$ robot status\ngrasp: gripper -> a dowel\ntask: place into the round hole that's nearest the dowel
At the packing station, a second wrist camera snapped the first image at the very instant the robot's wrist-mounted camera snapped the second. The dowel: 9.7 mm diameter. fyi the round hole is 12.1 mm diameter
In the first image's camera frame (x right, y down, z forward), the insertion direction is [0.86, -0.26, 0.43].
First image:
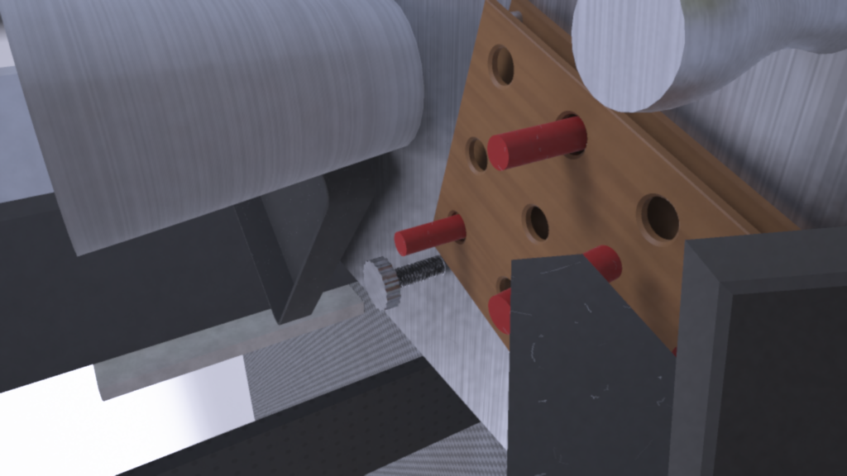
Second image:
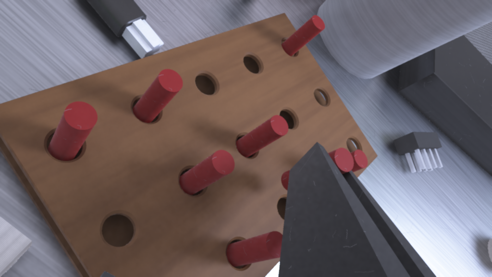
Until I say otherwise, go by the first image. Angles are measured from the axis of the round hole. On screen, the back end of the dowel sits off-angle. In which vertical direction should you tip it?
Up
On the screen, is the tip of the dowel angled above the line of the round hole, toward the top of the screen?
Yes
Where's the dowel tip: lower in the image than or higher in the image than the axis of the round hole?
lower
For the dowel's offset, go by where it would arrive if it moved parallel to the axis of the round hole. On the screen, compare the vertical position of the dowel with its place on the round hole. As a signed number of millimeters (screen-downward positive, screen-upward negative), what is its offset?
+5.9 mm
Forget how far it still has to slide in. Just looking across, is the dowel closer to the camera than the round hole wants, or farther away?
farther away
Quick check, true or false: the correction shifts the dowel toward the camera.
True
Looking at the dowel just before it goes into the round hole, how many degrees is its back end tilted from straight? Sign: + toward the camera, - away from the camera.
+3°
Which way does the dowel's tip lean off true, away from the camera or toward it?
Away
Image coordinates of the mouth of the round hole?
[656, 220]
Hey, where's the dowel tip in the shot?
[607, 262]
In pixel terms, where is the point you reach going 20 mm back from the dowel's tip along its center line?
[551, 290]
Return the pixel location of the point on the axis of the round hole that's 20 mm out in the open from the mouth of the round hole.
[597, 240]
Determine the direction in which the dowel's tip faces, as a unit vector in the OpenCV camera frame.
[0.81, -0.32, 0.49]
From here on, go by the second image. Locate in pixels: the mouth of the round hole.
[288, 208]
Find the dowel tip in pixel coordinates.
[289, 181]
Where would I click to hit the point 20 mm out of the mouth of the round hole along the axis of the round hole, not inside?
[316, 198]
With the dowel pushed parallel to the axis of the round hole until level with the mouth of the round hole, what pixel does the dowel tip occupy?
[275, 187]
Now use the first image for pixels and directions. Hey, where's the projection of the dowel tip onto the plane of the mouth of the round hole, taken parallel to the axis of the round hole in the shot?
[638, 251]
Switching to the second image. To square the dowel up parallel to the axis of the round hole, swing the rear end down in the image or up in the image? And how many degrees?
2° up
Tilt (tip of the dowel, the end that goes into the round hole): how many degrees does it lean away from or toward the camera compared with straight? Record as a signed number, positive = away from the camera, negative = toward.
5°
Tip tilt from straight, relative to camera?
5° away from the camera.
